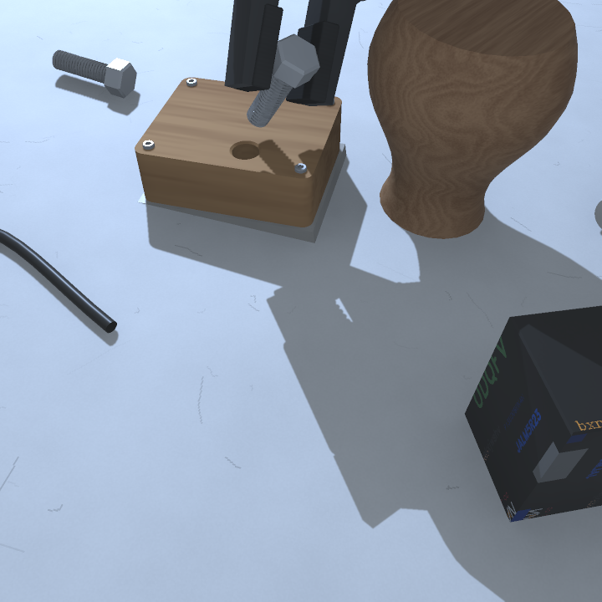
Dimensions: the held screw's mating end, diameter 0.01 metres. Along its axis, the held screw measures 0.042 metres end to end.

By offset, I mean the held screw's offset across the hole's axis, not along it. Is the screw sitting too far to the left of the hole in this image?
No
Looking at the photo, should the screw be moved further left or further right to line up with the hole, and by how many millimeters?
Further left, 5.8 mm
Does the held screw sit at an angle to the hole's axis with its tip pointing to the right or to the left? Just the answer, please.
left
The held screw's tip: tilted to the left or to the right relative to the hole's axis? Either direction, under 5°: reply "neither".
left
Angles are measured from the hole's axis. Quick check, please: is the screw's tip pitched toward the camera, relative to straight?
No
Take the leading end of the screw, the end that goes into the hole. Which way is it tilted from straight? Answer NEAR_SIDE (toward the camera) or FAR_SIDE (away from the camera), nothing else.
FAR_SIDE
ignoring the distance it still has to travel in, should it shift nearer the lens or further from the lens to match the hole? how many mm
nearer the lens, 11.2 mm
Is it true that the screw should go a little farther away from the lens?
No
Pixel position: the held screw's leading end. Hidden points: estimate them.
(257, 117)
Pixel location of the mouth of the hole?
(245, 150)
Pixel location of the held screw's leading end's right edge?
(268, 119)
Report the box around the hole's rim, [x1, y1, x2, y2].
[231, 142, 259, 158]
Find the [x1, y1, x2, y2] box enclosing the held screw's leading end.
[246, 107, 268, 127]
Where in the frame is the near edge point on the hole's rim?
(245, 158)
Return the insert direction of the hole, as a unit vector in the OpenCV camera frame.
[0.00, 0.67, 0.74]
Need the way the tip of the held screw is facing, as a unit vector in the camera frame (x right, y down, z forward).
[-0.42, 0.34, 0.84]
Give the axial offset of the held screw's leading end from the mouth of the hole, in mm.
7.7
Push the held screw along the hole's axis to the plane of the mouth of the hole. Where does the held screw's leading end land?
(258, 133)
